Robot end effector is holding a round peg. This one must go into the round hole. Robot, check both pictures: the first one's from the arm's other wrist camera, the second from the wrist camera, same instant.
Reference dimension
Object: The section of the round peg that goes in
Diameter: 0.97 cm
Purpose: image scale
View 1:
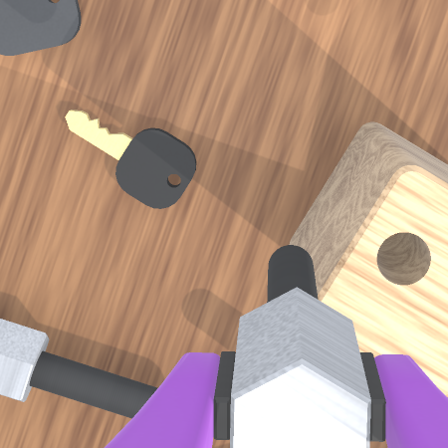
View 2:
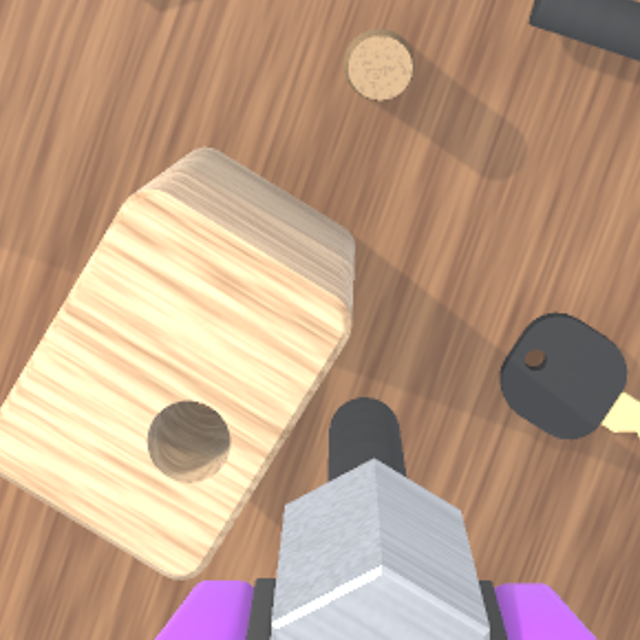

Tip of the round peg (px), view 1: (290, 267)
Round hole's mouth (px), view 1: (403, 258)
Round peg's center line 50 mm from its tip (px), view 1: (296, 371)
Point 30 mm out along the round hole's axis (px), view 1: (432, 311)
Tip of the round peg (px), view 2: (364, 432)
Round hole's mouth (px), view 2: (188, 441)
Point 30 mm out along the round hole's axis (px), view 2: (153, 524)
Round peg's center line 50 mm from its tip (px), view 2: (373, 588)
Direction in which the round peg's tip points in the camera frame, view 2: [0.02, -0.07, 1.00]
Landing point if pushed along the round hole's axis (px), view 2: (364, 431)
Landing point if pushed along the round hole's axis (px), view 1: (290, 266)
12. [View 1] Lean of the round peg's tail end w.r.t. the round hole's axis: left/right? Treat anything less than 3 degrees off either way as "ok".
ok
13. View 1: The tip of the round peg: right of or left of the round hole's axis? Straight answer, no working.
Left
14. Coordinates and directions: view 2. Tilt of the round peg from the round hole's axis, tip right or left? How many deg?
Left, 1 degree
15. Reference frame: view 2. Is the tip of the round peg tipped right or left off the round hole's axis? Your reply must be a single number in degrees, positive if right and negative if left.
-1
